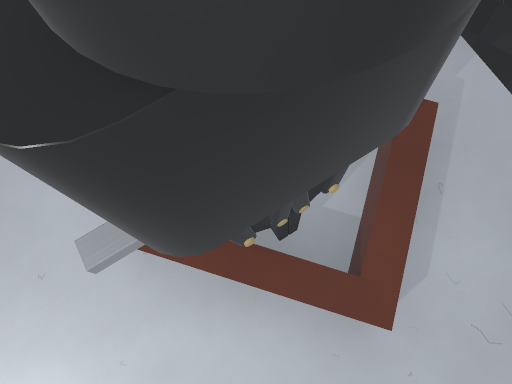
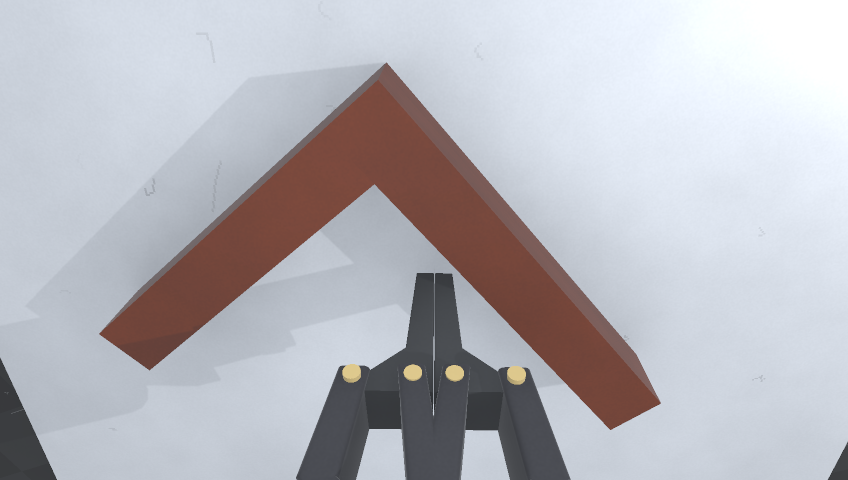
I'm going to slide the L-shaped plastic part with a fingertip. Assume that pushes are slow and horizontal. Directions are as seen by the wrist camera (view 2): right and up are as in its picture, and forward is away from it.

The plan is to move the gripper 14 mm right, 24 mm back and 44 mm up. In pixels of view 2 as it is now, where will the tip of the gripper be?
[487, 138]

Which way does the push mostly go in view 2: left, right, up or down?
up

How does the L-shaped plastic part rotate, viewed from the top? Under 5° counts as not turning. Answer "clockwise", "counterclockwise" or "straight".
counterclockwise

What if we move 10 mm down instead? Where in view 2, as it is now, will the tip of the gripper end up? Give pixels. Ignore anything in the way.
[434, 325]
